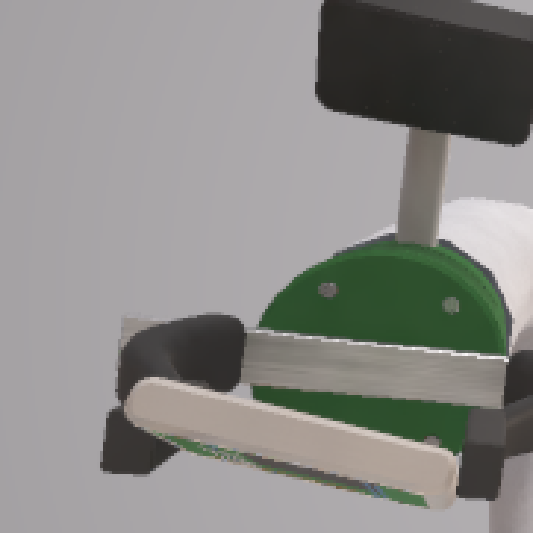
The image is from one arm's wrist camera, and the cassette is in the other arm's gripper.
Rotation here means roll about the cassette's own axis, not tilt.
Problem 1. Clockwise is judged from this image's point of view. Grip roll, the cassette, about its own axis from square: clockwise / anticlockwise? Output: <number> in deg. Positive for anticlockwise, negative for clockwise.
-10

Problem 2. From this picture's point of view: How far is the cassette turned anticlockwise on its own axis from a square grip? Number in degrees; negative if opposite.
-10

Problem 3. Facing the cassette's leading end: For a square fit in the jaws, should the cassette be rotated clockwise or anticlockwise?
anticlockwise
